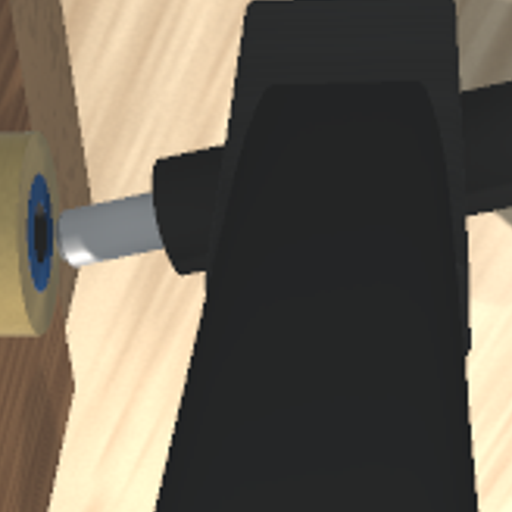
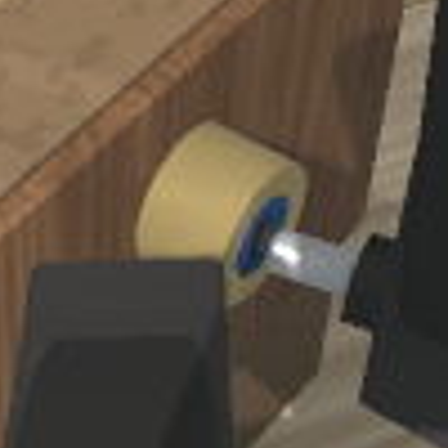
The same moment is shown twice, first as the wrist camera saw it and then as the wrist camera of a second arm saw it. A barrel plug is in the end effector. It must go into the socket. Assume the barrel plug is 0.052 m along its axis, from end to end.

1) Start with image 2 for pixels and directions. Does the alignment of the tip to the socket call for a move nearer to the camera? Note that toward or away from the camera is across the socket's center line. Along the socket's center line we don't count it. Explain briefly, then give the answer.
Image 2: tip at [271, 248], socket at [262, 235]
Image 1: tip at [62, 240], socket at [40, 233]
Let g be the gap along the axis, d the offset away from image 2's camera, and s the offset downward in image 2
s ≈ 0.8 mm
In image 2 it looks 1.7 mm out along the axis: 0.94 g + 0.34 d = 1.7
In image 1 it looks 0.8 mm across the axis (down is positive): -0.98 d + 0.21 s = 0.8
Solving: g = 2.0 mm, d = -0.6 mm
Answer: No

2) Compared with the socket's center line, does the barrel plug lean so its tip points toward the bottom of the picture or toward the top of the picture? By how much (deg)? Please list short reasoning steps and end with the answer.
Tip at [271, 248]
10 mm back along its center line: [349, 274]
If it were straight, that would be at [341, 285]
The difference has a component of 13.2 px toward the top of the picture
At about 8.48 px/mm, that's 13.2 / 8.48 = 1.6 mm
Its back end leans asin(1.6 / 10) = 9° that way, so its tip points toward the bottom of the picture
Answer: 9° down

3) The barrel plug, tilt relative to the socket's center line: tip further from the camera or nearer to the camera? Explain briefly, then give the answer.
If it were straight, the barrel plug would be seen about 71° from end-on
It's seen about 80° from end-on
Its back end leans 80 - 71 = 9° further from the camera, so its tip points nearer to the camera
Answer: Nearer
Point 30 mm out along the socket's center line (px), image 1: [356, 226]
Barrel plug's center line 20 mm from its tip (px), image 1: [263, 197]
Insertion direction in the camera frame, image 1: [-1.00, 0.03, 0.09]
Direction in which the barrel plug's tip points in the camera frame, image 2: [-0.90, -0.34, 0.27]
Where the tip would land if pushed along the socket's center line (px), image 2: [257, 240]
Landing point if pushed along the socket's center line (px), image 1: [41, 241]
